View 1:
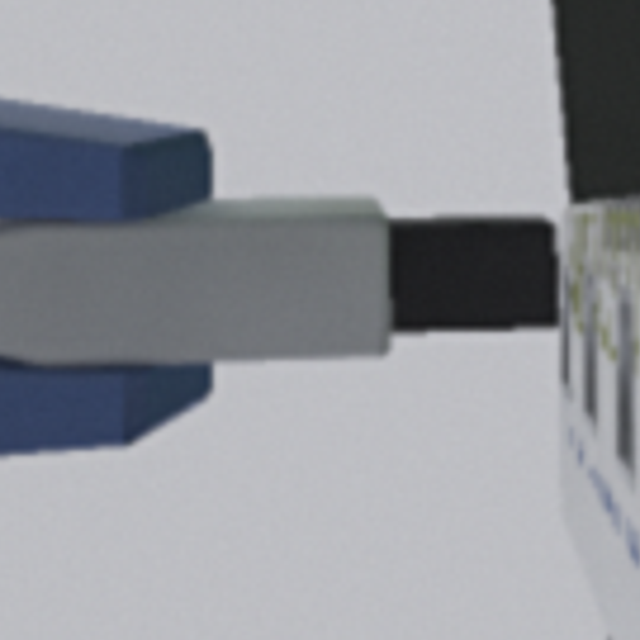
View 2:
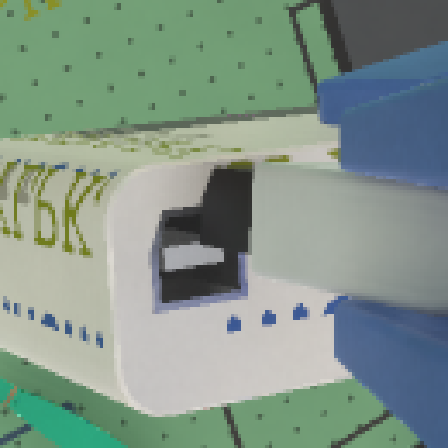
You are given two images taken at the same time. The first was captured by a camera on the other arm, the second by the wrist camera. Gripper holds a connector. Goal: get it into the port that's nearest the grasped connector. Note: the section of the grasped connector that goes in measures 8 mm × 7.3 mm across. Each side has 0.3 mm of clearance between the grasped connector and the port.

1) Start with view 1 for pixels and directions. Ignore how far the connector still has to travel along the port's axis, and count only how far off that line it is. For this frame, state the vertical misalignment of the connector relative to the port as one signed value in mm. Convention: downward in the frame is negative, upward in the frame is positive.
+4 mm
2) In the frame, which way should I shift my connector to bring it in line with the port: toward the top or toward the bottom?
bottom
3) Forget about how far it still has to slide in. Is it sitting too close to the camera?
Yes
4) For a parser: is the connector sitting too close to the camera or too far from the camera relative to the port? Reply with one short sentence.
It is too close to the camera.
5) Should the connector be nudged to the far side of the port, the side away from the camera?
Yes
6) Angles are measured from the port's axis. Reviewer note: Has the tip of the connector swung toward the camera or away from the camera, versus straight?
The tip has swung 5.2° away from the camera.
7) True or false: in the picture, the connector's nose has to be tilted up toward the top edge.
False
